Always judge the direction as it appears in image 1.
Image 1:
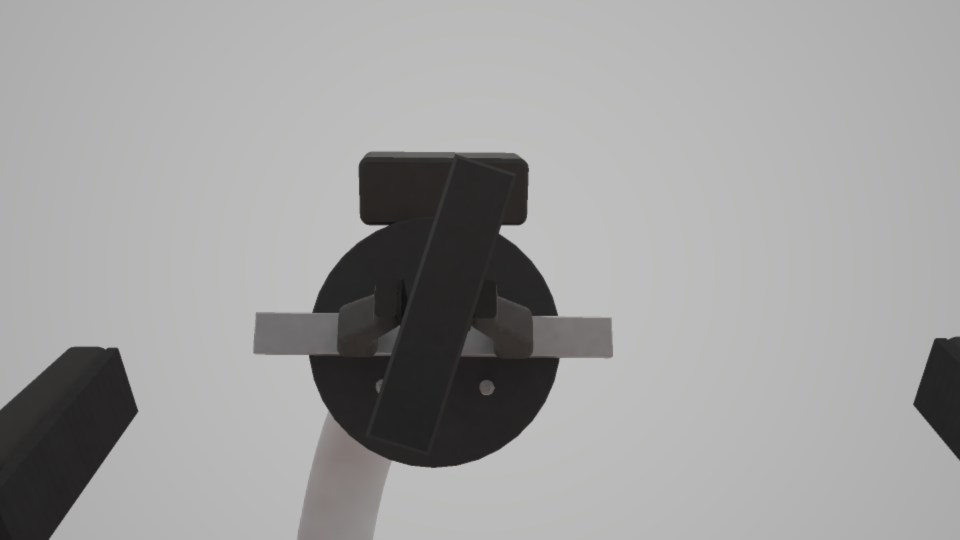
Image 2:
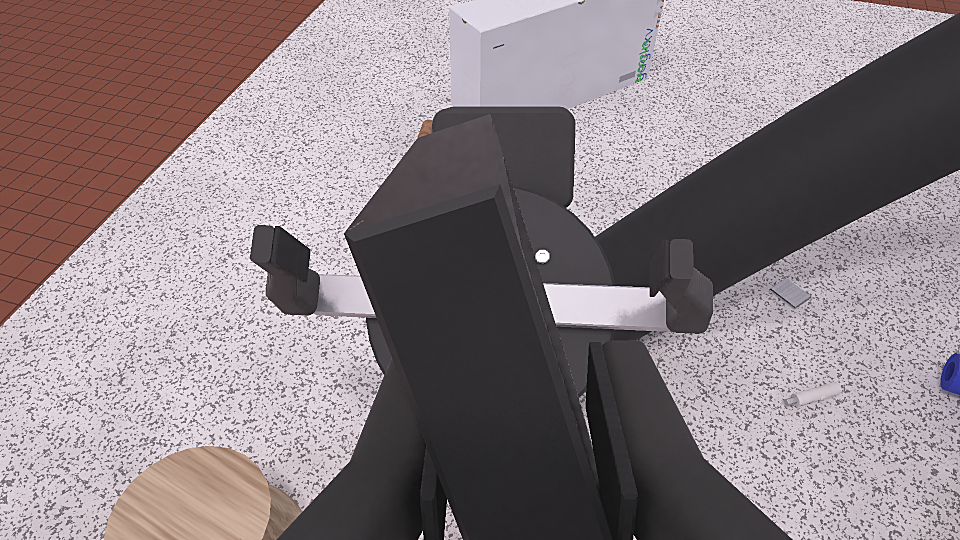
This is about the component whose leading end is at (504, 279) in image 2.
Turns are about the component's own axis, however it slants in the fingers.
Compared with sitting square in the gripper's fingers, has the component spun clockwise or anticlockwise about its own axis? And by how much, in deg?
17 degrees clockwise
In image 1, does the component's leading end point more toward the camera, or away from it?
toward
